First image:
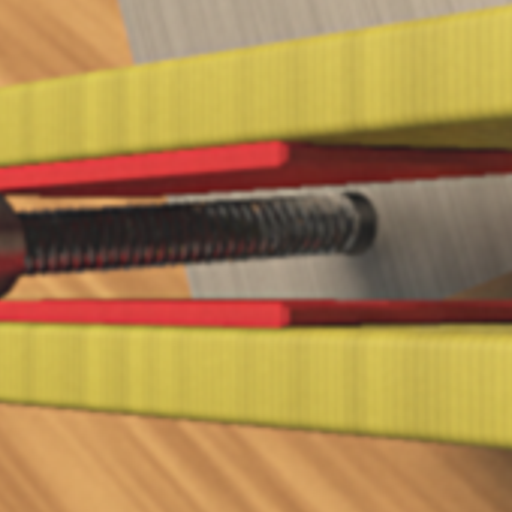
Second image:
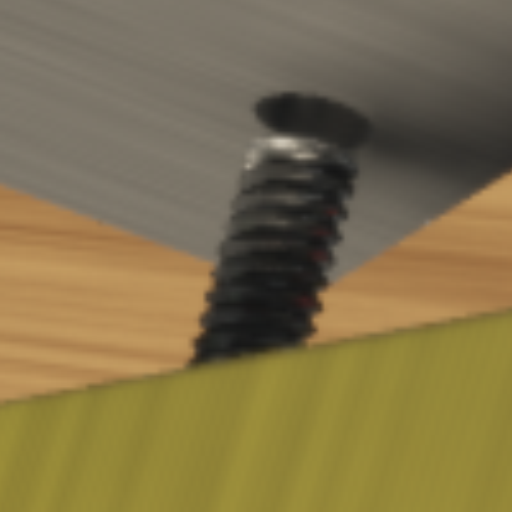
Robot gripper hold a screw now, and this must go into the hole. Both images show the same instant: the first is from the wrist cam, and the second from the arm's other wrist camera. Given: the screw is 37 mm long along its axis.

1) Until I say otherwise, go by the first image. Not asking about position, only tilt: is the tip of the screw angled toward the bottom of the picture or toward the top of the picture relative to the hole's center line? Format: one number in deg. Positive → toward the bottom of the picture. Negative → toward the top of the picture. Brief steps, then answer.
Tip at [335, 224]
30 mm back along its center line: [17, 244]
If it were straight, that would be at [18, 227]
The difference has a component of 16.2 px toward the bottom of the picture
At about 13.92 px/mm, that's 16.2 / 13.92 = 1.2 mm
Its back end leans asin(1.2 / 30) = 2° that way, so its tip points toward the top of the picture
Answer: -2
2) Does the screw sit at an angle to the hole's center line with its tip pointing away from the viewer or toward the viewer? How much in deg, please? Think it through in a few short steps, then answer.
If it were straight, the screw would be seen about 45° from end-on
It's seen about 45° from end-on
Its back end leans 45 - 45 = 0°
Answer: 0°
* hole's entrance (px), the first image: [352, 223]
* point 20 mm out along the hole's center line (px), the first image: [148, 226]
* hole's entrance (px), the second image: [314, 121]
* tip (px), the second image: [303, 156]
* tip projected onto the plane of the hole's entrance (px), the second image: [314, 121]
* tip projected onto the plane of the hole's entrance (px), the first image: [352, 223]
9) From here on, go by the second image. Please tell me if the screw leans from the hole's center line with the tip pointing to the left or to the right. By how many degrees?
left, 2°
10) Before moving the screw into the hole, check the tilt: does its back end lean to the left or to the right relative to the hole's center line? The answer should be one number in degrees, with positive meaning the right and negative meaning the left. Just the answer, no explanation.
+2
